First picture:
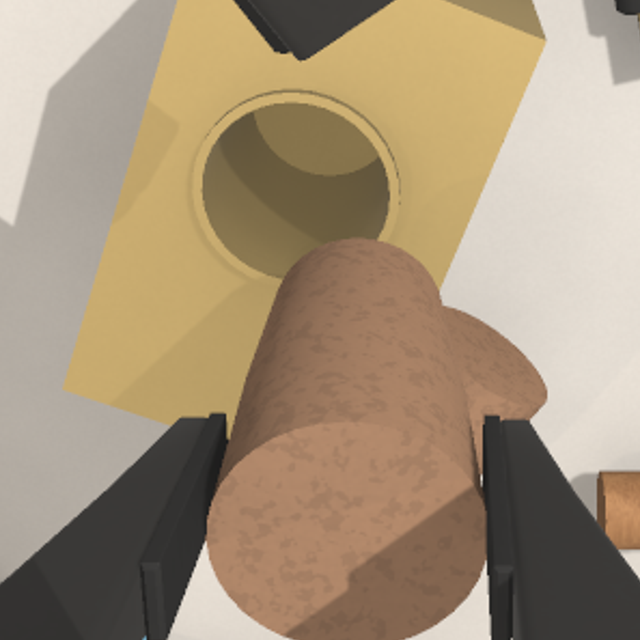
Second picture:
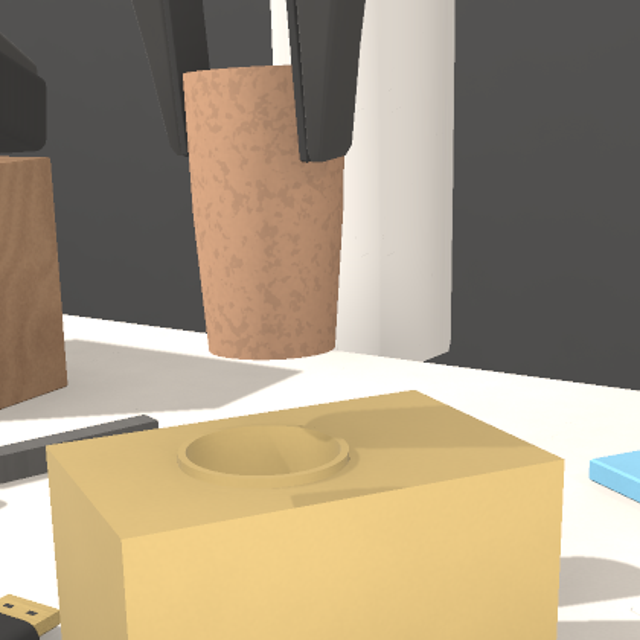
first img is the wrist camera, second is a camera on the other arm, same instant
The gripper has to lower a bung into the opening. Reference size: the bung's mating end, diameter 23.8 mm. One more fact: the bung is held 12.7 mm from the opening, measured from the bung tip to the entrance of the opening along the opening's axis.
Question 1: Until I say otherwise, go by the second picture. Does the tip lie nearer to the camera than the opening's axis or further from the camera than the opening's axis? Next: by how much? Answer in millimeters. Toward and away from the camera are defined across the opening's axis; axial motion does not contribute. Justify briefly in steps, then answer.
The second picture: tip at (271, 348), opening at (262, 449)
The first picture: tip at (358, 315), opening at (295, 194)
Let g be the gap along the axis, d the offset away from the second picture's camera, and s the offset to the right in the second picture
s ≈ 1.9 mm
In the second picture it looks 16.5 mm out along the axis: 0.95 g + 0.32 d = 16.5
In the first picture it looks 12.0 mm across the axis (right is positive): 0.91 d - 0.41 s = 12.0
Solving: g = 12.6 mm, d = 14.0 mm
Answer: 14.0 mm further

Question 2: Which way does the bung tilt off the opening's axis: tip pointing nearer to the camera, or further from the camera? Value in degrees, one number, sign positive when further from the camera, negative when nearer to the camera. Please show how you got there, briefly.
If it were straight, the bung would be seen about 76° from end-on
It's seen about 80° from end-on
Its back end leans 80 - 76 = 4° further from the camera, so its tip points nearer to the camera
Answer: -4

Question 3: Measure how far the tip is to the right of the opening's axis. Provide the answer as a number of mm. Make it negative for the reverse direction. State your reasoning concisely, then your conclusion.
Tip at (271, 348), opening at (262, 449)
Gap along the axis ≈ 12.7 mm
Pushed straight in, it lands at (273, 421)
Its miss has a component of 11.8 px to the right
Scale that way ≈ 6.23 px/mm
Offset = 11.8 / 6.23 = 1.9 mm
Answer: +1.9

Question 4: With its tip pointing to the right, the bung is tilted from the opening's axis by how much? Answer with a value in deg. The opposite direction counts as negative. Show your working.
Tip at (271, 348)
30 mm back along its center line: (266, 161)
If it were straight, that would be at (266, 161)
The difference has a component of 0.3 px to the left
At about 6.38 px/mm, that's 0.3 / 6.38 = 0.0 mm
Its back end leans asin(0.0 / 30) = 0° that way
Answer: 0
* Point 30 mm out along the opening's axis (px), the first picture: (263, 289)
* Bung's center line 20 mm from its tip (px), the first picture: (354, 401)
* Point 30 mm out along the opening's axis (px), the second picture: (257, 257)
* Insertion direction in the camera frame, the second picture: [0.05, 0.96, 0.28]
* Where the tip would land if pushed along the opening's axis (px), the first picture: (365, 274)
